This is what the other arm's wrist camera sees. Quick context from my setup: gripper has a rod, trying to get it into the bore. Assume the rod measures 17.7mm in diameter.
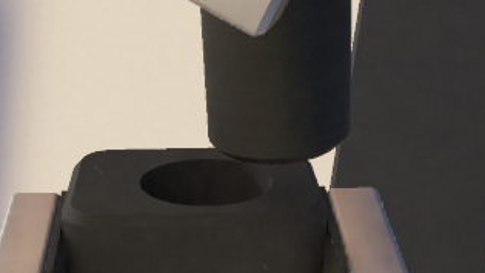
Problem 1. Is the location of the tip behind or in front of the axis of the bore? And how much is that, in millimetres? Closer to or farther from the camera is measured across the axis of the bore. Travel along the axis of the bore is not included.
6.2 mm in front

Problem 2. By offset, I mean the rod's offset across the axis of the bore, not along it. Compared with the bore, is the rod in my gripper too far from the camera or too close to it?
It's too close to the camera.

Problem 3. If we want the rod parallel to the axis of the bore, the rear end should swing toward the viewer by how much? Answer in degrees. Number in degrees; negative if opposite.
-3

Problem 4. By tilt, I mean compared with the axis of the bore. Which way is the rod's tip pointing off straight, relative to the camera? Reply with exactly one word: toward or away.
away

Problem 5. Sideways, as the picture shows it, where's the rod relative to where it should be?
Too far right

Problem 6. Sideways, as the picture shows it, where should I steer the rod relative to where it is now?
Further left
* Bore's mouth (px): [205, 181]
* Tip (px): [278, 141]
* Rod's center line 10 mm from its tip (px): [276, 64]
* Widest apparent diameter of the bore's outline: 133 px
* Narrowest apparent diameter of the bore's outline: 47 px
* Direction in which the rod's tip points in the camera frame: [0.11, 0.85, 0.51]
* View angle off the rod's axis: 69°
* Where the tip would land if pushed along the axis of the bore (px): [275, 198]
